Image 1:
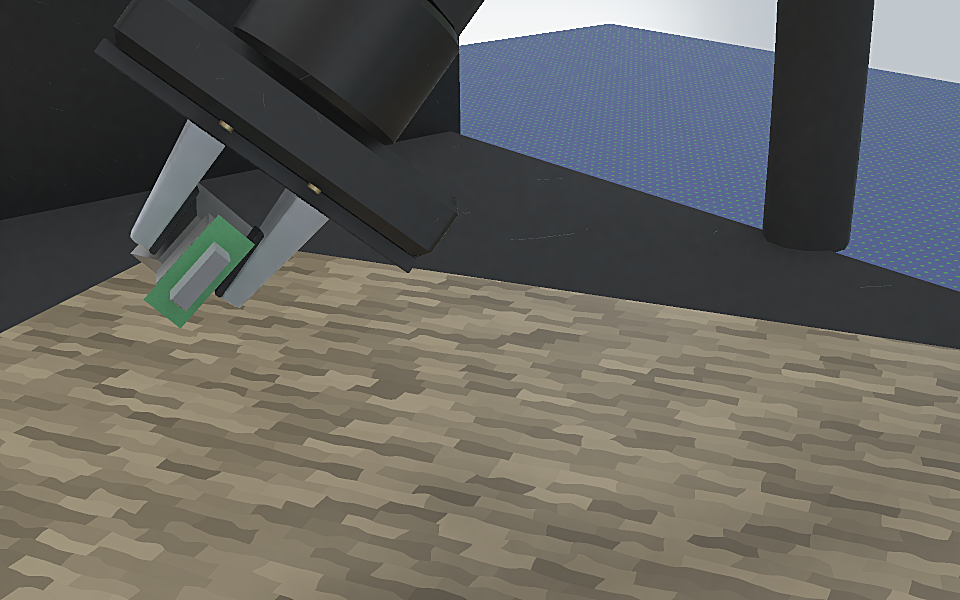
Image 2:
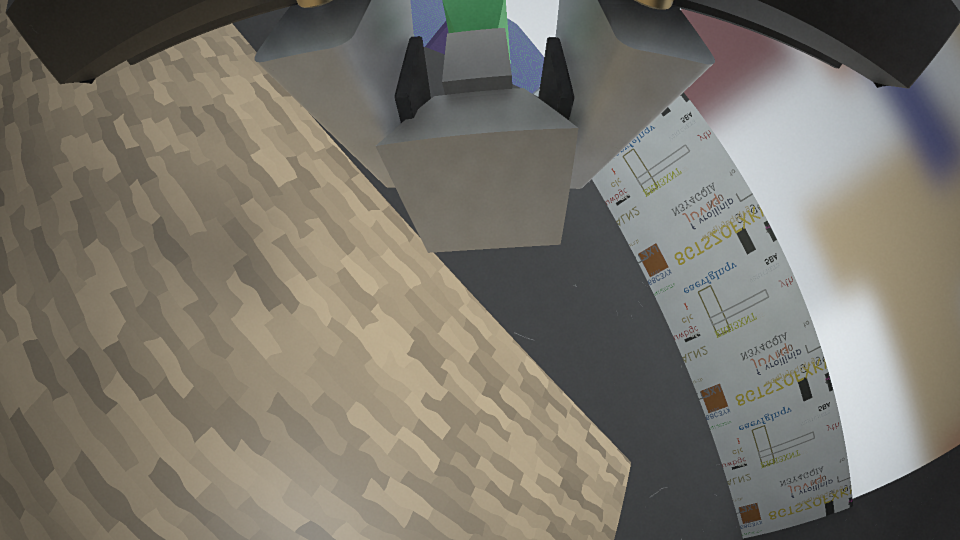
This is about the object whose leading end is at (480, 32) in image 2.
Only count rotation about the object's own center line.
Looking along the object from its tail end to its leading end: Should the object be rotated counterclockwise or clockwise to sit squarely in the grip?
Clockwise
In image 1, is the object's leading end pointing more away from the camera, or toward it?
Toward
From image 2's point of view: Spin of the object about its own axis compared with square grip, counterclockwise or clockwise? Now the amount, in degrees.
Counterclockwise, 5.9 degrees
